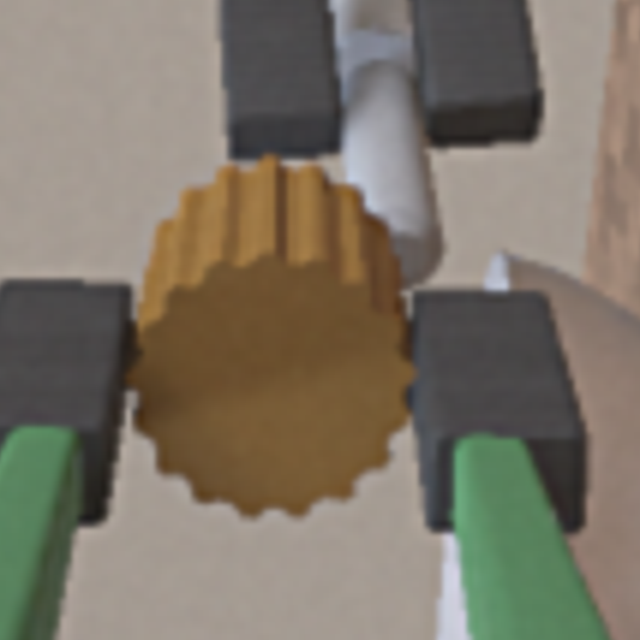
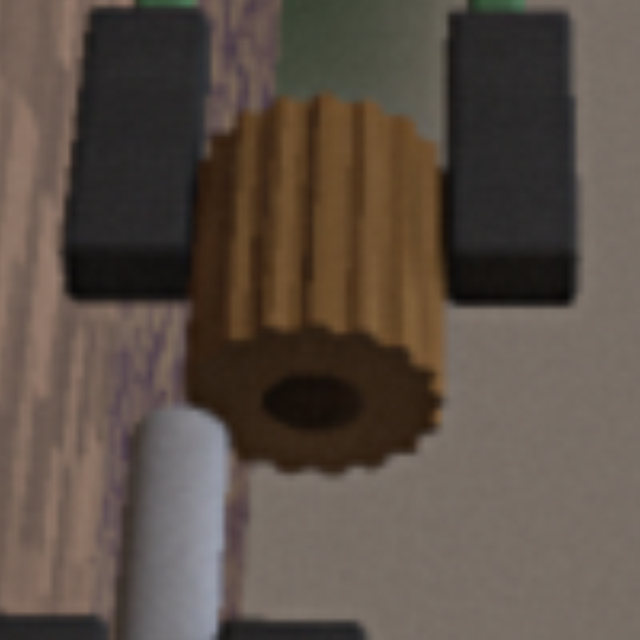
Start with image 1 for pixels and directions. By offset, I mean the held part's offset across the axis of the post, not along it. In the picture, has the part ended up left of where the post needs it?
Yes
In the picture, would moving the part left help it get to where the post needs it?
No
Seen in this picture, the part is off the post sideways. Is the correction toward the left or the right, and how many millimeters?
Toward the right, 9.5 mm
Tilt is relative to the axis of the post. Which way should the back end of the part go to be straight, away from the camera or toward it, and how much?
Away from the camera, 5 degrees.
